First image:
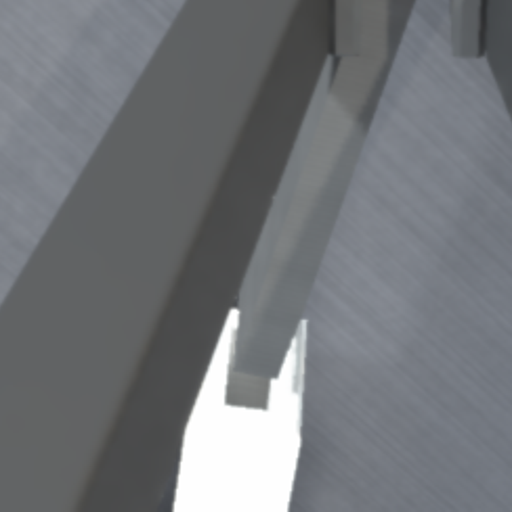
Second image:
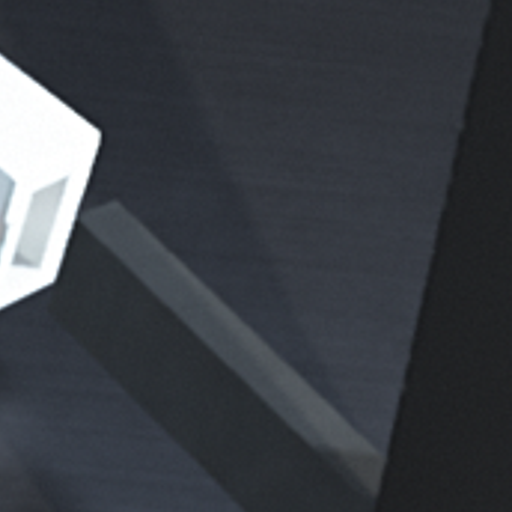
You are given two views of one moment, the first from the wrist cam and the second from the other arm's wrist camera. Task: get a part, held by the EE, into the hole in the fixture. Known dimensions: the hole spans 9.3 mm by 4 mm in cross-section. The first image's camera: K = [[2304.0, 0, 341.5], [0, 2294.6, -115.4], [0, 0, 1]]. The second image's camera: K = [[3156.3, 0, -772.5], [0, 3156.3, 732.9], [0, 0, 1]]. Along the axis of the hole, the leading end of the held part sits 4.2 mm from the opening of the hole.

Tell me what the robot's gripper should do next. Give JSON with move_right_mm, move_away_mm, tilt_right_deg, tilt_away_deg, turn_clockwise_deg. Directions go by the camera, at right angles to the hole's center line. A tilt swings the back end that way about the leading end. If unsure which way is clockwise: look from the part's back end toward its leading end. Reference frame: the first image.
{"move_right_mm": -0.1, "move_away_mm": 0.9, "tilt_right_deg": -7, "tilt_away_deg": 0, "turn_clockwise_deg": 1}
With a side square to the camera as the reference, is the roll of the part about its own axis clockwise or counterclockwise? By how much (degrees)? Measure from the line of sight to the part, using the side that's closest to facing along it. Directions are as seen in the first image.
Counterclockwise, 11 deg
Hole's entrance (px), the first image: [252, 367]
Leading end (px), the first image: [258, 335]
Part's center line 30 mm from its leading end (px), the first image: [363, 36]
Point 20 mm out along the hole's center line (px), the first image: [285, 171]
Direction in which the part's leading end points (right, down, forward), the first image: [-0.27, 0.82, 0.51]
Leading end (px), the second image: [81, 256]
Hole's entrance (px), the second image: [36, 231]
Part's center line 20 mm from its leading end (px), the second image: [264, 437]
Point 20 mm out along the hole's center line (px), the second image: [241, 398]
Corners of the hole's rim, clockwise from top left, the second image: [31, 191], [72, 171], [41, 270], [0, 290]
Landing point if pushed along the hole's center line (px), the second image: [39, 222]
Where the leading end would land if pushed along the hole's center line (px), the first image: [251, 375]
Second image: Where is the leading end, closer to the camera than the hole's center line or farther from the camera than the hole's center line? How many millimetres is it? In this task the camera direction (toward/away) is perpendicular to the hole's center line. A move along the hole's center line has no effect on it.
Closer, 1 mm
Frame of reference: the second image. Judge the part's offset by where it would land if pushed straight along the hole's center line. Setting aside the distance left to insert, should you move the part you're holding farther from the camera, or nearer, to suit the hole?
Farther
